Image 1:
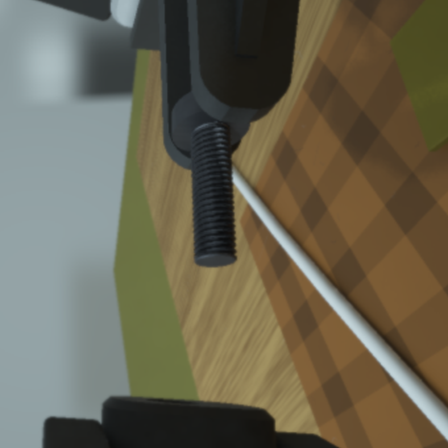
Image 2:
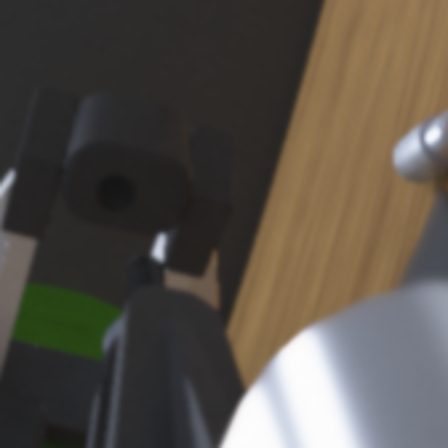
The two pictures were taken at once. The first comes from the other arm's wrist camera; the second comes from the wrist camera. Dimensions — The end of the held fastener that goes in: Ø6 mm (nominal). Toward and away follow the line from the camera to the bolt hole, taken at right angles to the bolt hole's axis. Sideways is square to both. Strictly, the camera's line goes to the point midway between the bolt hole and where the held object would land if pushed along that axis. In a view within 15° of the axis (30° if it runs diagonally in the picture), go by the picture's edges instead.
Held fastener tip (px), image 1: [215, 261]
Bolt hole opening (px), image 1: [172, 401]
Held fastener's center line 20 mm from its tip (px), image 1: [210, 141]
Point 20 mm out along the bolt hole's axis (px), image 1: [172, 263]
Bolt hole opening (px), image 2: [115, 193]
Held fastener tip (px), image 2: [145, 269]
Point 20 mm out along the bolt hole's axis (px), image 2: [110, 253]
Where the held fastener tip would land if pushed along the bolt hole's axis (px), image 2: [147, 208]
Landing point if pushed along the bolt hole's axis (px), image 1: [218, 404]
